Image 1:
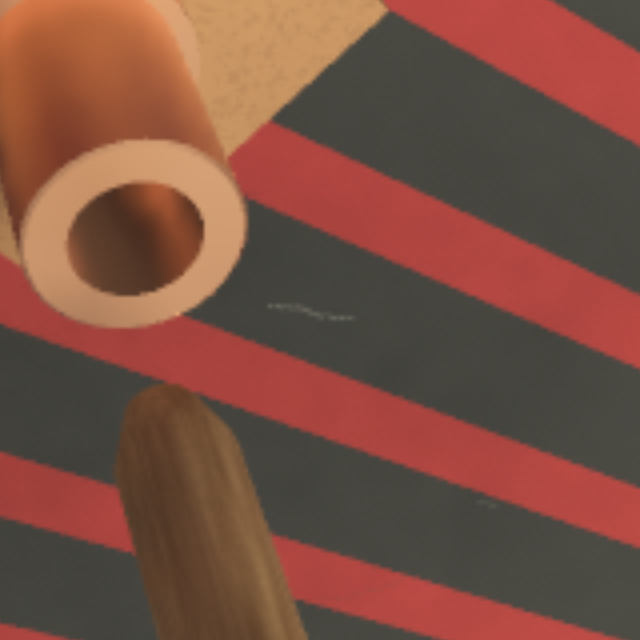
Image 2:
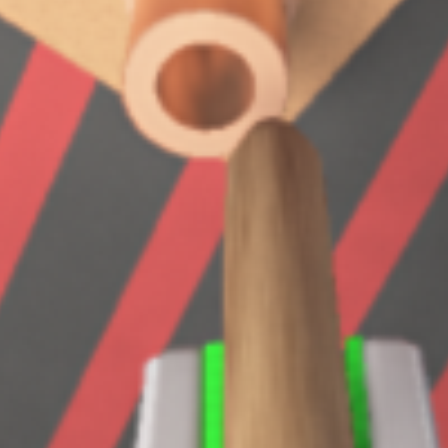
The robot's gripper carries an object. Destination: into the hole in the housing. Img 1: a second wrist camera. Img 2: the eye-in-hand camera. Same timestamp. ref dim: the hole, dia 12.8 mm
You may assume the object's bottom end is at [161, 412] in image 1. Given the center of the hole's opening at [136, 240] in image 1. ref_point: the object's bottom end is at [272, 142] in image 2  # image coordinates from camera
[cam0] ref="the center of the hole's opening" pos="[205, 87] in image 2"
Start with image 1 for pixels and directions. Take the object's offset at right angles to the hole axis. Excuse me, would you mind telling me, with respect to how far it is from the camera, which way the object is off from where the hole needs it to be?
Too far from the camera
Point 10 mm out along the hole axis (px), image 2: [203, 126]
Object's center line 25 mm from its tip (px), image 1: [227, 623]
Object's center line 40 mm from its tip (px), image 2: [284, 362]
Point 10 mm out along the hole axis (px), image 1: [158, 307]
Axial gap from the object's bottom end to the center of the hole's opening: 14.7 mm
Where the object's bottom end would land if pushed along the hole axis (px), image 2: [270, 83]
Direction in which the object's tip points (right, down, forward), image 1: [-0.28, -0.66, 0.70]
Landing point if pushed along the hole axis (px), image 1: [129, 311]
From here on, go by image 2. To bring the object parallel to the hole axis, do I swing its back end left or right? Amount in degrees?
Left, 0.7°
